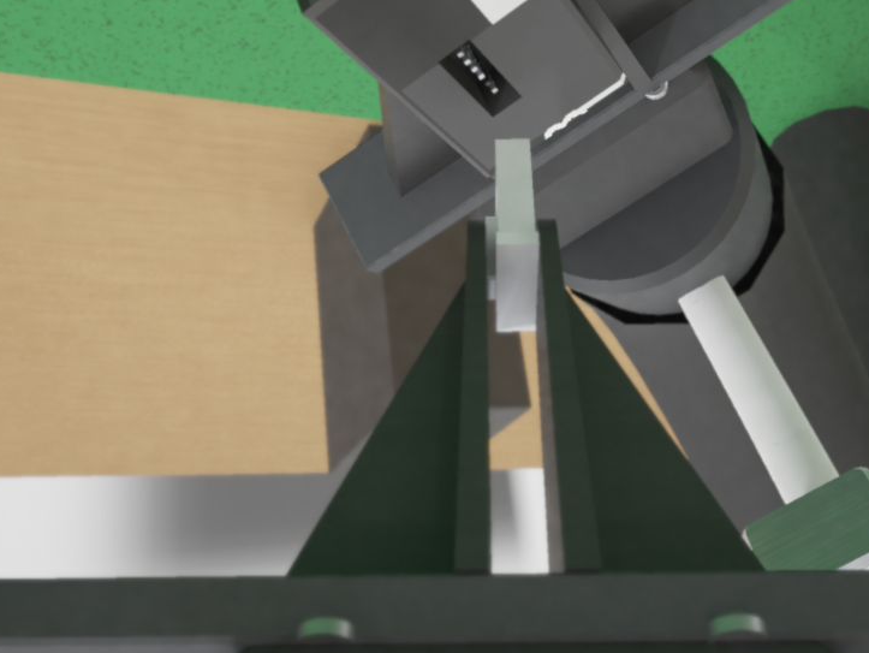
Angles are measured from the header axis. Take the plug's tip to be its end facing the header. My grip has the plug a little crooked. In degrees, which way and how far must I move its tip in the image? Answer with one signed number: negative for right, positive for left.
16°
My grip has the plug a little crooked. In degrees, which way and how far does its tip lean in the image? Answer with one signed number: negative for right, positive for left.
-16°
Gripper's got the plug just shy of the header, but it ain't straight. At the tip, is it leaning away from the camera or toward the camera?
Away
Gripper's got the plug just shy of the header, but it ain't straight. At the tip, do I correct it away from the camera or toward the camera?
Toward
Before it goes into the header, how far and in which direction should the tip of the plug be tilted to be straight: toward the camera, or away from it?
13° toward the camera
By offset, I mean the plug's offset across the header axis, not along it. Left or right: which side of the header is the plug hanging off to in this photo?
left
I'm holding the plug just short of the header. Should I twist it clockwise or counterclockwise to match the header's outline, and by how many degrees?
Counterclockwise, 31 degrees.
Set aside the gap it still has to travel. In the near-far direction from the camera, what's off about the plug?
It's too far from the camera.
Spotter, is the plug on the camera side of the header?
No
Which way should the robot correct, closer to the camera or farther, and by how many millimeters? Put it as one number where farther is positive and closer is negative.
-5.7 mm
